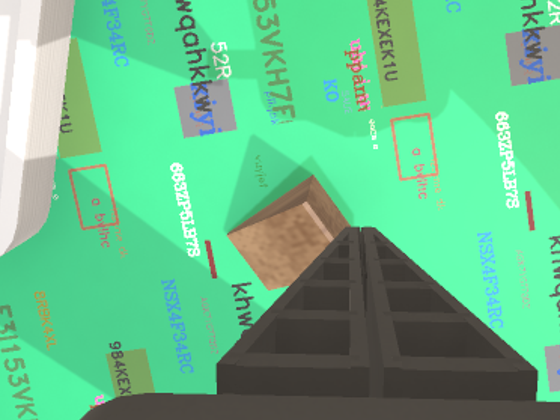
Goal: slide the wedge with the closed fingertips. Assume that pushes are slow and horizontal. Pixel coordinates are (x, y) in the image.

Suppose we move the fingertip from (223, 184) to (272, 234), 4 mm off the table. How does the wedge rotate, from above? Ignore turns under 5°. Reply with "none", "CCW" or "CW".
CCW
